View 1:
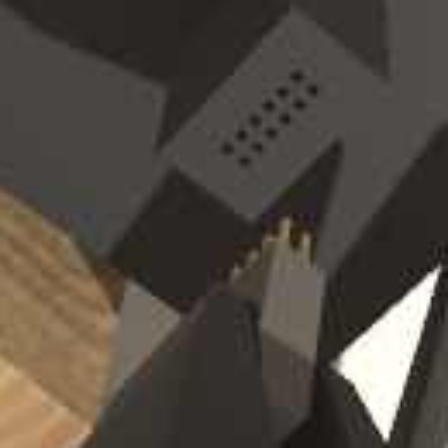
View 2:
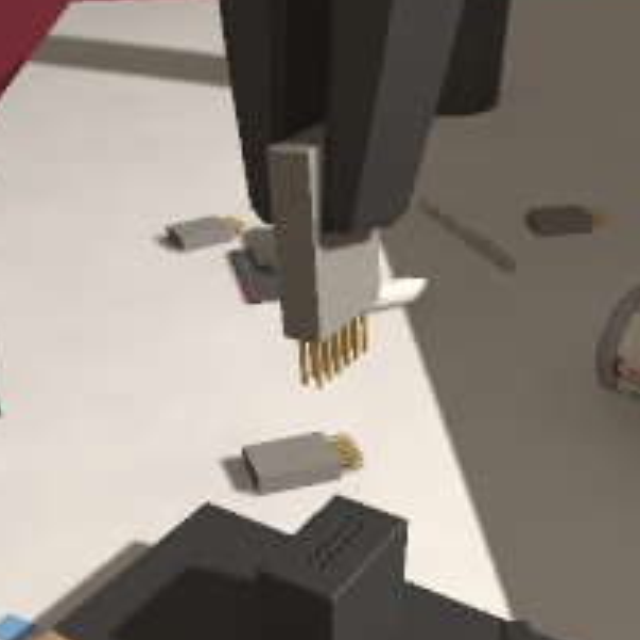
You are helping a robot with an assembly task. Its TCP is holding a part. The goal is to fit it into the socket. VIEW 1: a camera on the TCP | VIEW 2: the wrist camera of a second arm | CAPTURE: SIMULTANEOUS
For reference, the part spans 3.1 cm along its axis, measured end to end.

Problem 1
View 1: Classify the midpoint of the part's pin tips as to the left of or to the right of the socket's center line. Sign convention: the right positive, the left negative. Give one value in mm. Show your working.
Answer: Tip at x=254, y=269, socket at x=269, y=120
Gap along the axis ≈ 32.6 mm
Pushed straight in, it lands at x=268, y=121
Its miss has a component of 0.6 px to the left
Scale that way ≈ 8.43 px/mm
Offset = 0.6 / 8.43 = 0.1 mm
Answer: -0.1
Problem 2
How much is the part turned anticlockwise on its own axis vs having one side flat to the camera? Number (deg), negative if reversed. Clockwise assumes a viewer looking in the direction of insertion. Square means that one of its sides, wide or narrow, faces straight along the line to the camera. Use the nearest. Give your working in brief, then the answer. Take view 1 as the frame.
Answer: Across its tip, its midline runs from x=242, y=260 to x=267, y=279
Square to the camera, that would run from x=238, y=266 to x=270, y=273
So it's rolled about 30° clockwise
Answer: -30
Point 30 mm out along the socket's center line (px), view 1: x=256, y=255
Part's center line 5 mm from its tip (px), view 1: x=249, y=295
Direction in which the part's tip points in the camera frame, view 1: [0.13, -0.51, 0.85]
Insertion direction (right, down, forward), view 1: [0.08, -0.55, 0.83]
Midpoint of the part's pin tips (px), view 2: x=335, y=367
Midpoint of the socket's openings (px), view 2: x=334, y=542
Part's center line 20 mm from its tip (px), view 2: x=328, y=224
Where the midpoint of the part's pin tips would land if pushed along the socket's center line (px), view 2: x=334, y=542
